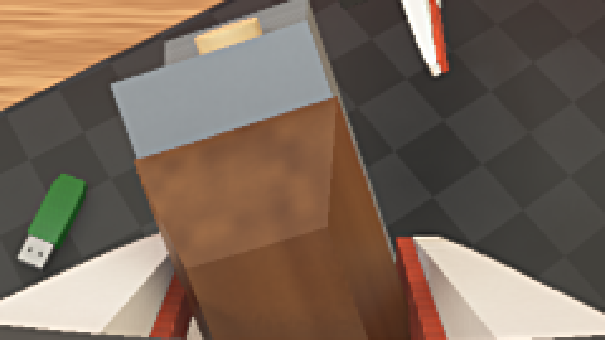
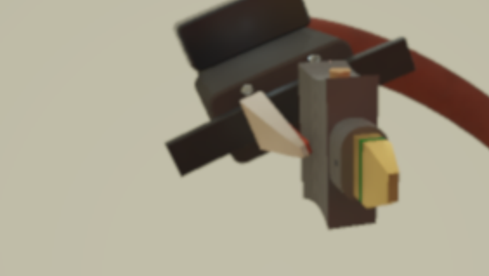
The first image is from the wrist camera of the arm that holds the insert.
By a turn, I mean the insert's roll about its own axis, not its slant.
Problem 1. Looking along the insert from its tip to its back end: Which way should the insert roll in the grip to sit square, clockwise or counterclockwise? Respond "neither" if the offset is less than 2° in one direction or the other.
counterclockwise
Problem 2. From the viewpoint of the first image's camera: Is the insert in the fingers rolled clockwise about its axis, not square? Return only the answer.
no
